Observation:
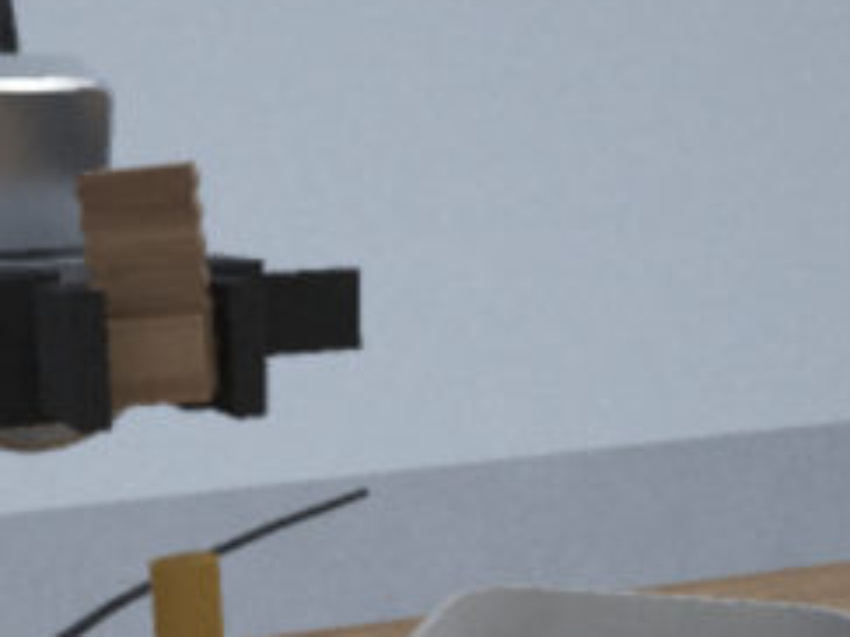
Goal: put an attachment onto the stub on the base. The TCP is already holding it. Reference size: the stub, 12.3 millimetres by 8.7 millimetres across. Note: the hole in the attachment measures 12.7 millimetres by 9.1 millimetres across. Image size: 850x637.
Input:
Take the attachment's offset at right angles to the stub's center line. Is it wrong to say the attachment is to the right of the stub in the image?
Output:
Yes

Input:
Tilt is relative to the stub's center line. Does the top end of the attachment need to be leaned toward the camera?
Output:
No

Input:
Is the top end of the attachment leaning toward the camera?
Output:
Yes

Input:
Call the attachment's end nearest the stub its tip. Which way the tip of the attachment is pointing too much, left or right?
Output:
It points too much to the right.
